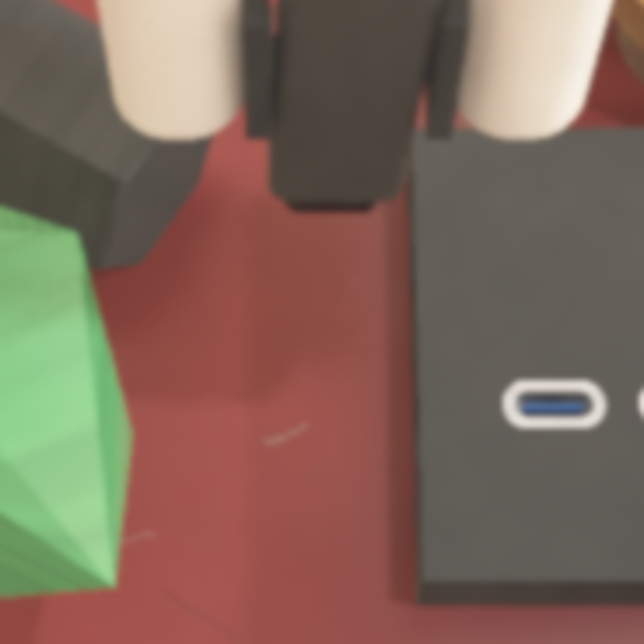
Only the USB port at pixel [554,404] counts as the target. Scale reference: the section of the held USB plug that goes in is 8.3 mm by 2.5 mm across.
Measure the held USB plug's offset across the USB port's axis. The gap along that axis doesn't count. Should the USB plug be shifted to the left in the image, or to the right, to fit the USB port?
It should be shifted to the right.

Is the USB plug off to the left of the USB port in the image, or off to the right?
It's off to the left.

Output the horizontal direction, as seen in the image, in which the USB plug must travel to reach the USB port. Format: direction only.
right

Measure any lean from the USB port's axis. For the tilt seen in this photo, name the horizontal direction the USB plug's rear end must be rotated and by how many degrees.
Left, 2°

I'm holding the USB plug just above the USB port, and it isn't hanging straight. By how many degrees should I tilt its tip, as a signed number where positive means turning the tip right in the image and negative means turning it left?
2°
